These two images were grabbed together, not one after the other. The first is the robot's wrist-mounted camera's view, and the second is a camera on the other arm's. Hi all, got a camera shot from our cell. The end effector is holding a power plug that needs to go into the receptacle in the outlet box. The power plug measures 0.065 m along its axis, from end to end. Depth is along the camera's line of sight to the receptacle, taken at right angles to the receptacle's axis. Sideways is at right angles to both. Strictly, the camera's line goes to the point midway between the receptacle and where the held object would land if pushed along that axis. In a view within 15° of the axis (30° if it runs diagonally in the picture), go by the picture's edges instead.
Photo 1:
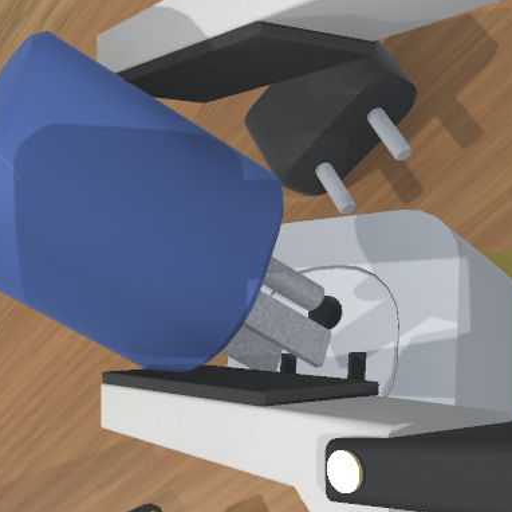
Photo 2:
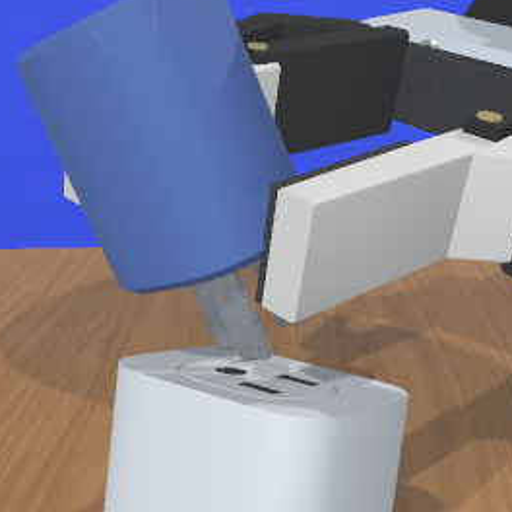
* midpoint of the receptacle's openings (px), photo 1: [322, 346]
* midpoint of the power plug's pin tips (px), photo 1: [308, 329]
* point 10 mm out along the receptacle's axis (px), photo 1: [295, 334]
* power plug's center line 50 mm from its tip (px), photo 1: [58, 184]
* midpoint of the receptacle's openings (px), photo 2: [256, 377]
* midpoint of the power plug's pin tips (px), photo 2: [253, 343]
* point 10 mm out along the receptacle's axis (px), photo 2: [262, 324]
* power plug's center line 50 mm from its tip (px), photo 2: [144, 93]
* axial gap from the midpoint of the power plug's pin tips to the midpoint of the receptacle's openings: 6 mm
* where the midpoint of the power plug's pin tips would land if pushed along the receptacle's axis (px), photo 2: [250, 375]
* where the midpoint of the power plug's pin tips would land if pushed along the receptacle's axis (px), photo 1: [324, 337]

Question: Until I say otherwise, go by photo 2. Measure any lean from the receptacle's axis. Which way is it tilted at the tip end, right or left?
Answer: right

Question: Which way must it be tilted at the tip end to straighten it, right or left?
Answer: left

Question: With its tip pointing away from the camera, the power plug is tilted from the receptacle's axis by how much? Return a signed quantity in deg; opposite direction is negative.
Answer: 13.0

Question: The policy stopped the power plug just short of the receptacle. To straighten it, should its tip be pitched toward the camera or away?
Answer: Its tip should be pitched toward the camera.

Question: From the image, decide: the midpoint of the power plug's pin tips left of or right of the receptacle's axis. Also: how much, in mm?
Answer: left, 1 mm

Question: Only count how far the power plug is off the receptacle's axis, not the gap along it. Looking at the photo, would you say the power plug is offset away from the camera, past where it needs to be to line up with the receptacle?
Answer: Yes

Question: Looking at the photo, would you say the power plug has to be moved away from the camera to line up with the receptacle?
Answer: No
